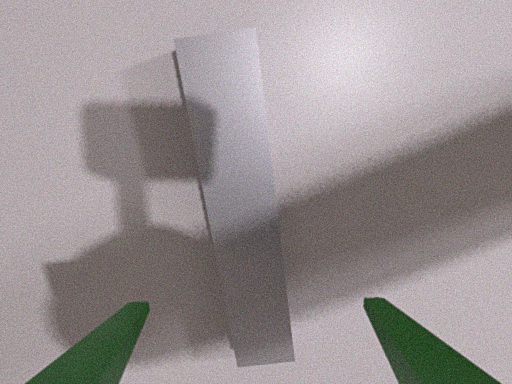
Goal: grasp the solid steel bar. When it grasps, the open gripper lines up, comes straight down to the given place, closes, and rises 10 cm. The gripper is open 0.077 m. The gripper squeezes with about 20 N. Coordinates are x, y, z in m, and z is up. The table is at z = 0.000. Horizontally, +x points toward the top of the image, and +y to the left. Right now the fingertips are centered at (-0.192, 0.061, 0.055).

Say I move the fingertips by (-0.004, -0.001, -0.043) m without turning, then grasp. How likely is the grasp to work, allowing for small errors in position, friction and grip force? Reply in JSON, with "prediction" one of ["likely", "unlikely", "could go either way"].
{"prediction": "could go either way"}

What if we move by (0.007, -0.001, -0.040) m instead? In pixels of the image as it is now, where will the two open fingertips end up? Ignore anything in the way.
(177, 238) and (337, 236)

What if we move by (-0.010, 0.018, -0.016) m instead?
(122, 300) and (305, 296)
